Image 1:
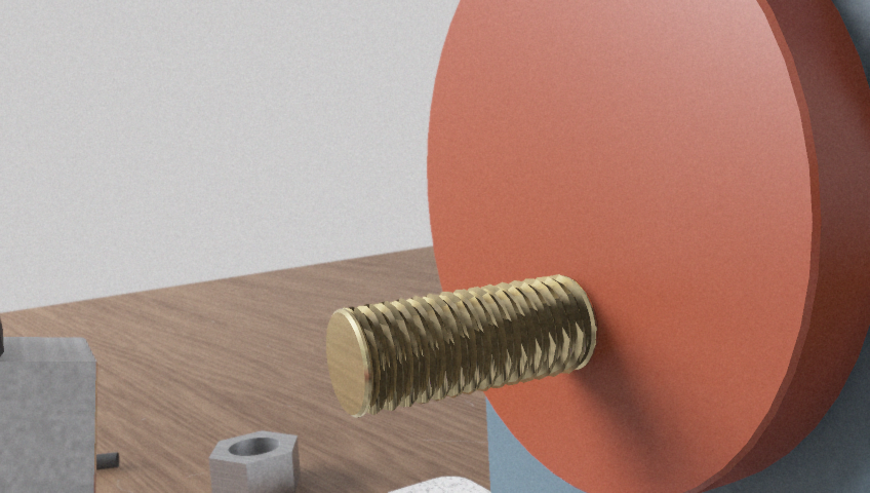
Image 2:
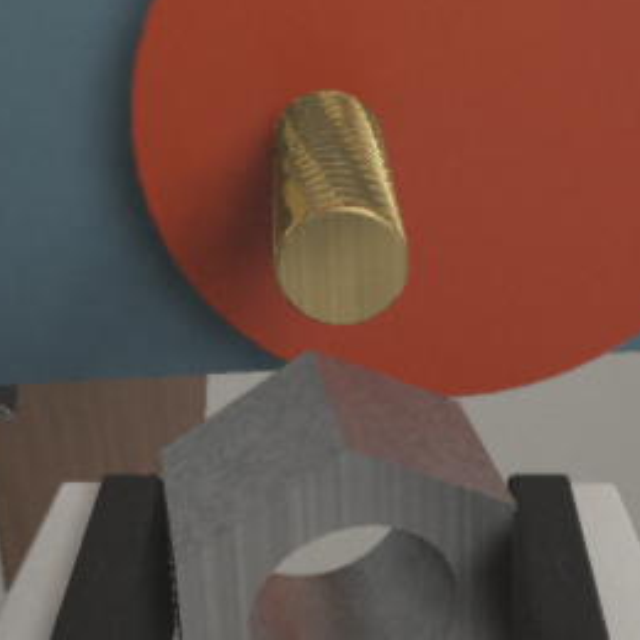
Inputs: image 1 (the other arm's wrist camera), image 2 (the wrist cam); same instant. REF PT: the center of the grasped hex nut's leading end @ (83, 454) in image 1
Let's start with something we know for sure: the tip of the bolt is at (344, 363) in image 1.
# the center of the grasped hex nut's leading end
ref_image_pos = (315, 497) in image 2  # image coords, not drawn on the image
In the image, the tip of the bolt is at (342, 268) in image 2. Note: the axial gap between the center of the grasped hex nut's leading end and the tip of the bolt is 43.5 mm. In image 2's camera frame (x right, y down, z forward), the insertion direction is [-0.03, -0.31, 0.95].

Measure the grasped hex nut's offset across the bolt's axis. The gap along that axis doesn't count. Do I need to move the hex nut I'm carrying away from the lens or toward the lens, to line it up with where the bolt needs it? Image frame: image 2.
I need to move it toward the lens.
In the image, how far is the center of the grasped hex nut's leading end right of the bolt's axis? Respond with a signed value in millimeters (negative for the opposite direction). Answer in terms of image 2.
-5.8
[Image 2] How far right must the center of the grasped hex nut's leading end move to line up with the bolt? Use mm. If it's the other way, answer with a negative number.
5.8
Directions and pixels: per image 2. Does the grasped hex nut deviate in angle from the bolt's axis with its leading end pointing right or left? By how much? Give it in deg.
Left, 10°
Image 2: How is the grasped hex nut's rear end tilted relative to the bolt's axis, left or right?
Right
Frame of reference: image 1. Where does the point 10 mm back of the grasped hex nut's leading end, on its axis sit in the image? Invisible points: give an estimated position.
(8, 458)
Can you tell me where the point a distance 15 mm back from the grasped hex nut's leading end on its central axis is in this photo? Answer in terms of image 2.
(349, 601)
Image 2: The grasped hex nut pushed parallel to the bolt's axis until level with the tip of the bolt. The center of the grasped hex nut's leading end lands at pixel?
(303, 290)
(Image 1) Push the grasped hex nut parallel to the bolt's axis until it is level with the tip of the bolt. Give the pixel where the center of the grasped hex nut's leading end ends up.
(353, 399)
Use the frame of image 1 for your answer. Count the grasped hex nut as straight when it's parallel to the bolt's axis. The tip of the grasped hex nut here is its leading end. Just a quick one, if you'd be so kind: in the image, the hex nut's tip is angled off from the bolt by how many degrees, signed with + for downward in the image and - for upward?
+10°
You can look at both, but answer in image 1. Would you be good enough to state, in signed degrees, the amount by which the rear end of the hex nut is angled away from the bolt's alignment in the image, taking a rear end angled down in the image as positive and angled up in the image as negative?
-10°
